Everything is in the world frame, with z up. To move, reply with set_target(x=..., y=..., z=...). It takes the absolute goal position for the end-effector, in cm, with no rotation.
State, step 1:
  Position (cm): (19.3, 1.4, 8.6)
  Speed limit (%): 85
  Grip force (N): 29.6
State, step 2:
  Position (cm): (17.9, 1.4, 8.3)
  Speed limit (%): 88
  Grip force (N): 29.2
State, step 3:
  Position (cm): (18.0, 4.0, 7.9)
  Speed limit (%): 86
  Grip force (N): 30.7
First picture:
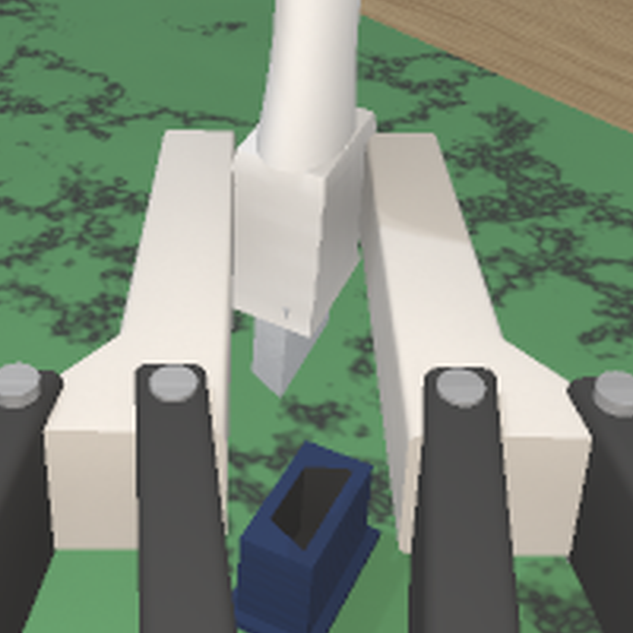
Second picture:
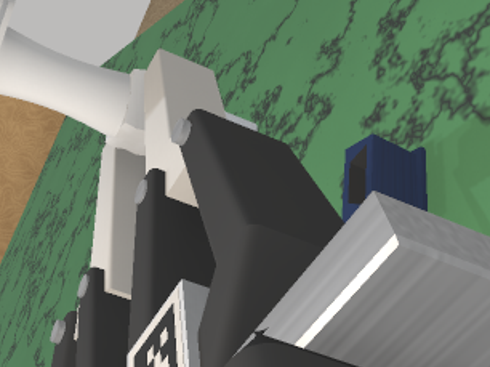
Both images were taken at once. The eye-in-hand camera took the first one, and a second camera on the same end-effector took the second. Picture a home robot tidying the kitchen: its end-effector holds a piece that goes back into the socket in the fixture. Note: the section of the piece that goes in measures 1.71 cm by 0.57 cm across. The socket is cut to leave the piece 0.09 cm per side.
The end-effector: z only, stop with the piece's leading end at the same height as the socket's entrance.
set_target(x=18.0, y=4.0, z=4.6)
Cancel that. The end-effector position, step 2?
(17.9, 1.4, 8.3)
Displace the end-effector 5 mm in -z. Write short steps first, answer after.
Now at (18.0, 4.0, 7.9)
Move by (0.0, 0.0, -0.5)
x: 18.0 + 0.0 = 18.0
y: 4.0 + 0.0 = 4.0
z: 7.9 - 0.5 = 7.4
=> set_target(x=18.0, y=4.0, z=7.4)
